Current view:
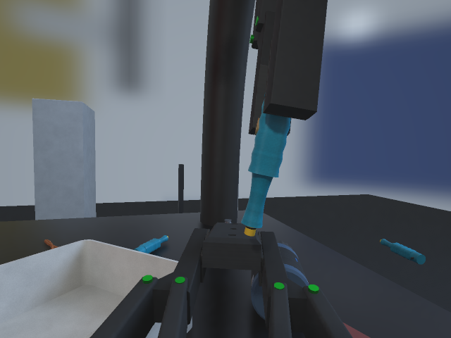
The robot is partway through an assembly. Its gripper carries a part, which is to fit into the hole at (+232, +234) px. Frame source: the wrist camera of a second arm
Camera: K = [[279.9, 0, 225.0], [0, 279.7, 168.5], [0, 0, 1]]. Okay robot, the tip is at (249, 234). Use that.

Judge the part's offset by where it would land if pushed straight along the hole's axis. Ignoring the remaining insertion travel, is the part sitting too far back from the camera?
No.

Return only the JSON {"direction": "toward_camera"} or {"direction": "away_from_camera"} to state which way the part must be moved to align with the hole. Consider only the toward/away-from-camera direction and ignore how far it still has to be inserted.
{"direction": "away_from_camera"}

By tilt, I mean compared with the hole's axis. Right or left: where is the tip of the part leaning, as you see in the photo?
left

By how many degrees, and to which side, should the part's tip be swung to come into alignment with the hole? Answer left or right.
10 degrees, right

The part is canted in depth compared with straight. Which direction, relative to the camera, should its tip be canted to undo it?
Toward the camera

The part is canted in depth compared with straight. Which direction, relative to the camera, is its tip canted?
Away from the camera

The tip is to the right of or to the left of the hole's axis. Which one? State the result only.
Right

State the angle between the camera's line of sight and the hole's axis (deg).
80

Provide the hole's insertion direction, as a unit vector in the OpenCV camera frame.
[-0.04, 1.00, -0.05]

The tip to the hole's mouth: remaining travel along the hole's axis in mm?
6.8 mm

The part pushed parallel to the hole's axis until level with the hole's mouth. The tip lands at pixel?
(248, 249)
